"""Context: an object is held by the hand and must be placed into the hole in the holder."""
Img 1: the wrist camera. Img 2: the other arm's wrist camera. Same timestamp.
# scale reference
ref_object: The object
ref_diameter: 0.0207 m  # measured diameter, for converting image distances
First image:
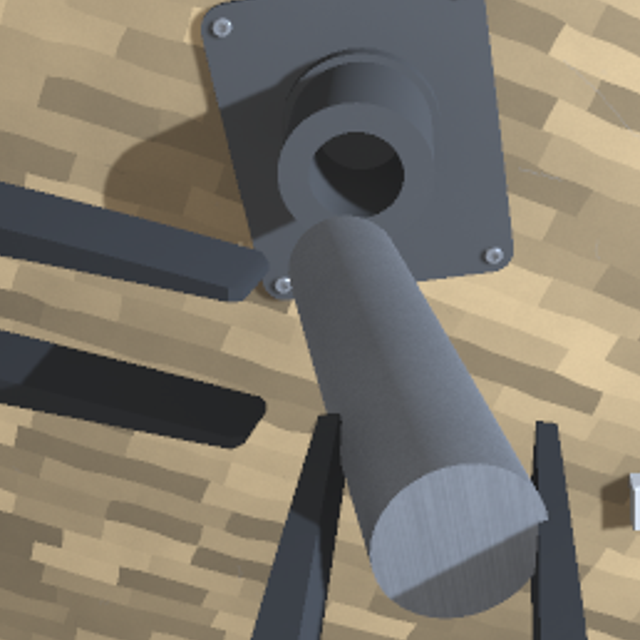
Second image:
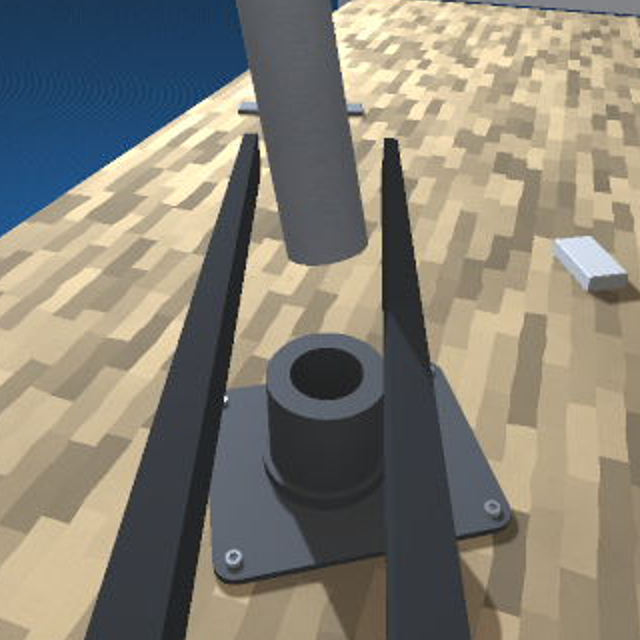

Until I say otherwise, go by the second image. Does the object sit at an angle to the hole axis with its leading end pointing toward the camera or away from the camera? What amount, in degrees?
10.4° toward

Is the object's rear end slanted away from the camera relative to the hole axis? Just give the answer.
Yes

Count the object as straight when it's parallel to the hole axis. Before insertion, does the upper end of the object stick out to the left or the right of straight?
left
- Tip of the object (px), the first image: [343, 268]
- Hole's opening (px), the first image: [356, 176]
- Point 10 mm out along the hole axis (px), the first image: [354, 195]
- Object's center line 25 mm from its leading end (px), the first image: [364, 318]
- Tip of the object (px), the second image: [327, 247]
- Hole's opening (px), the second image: [326, 372]
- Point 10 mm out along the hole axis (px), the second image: [327, 345]
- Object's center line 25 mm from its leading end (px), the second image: [310, 152]
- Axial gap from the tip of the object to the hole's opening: 42.4 mm
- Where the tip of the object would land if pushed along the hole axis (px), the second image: [327, 374]
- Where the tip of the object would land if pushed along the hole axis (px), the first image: [352, 176]

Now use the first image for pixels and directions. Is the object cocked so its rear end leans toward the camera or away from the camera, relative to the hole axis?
Toward
